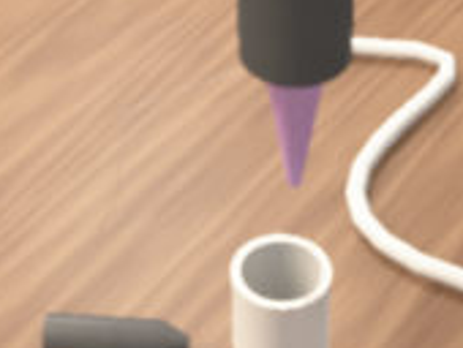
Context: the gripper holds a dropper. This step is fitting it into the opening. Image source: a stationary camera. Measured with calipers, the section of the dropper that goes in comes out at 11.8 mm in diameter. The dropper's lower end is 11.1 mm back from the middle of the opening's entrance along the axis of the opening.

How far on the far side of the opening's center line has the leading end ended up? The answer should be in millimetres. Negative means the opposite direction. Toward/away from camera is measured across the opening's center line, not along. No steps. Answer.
11
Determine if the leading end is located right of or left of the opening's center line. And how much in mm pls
Right, 2 mm
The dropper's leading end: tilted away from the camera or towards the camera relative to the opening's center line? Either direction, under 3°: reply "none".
none
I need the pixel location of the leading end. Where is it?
(294, 182)
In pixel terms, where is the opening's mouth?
(281, 270)
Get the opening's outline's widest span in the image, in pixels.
85 px
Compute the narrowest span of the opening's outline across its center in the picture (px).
62 px
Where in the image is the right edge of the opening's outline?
(323, 271)
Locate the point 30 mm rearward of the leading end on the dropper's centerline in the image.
(295, 51)
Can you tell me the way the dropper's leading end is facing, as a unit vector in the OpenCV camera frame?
[0.04, 0.85, 0.52]
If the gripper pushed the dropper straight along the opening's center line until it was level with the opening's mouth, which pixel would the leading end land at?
(294, 227)
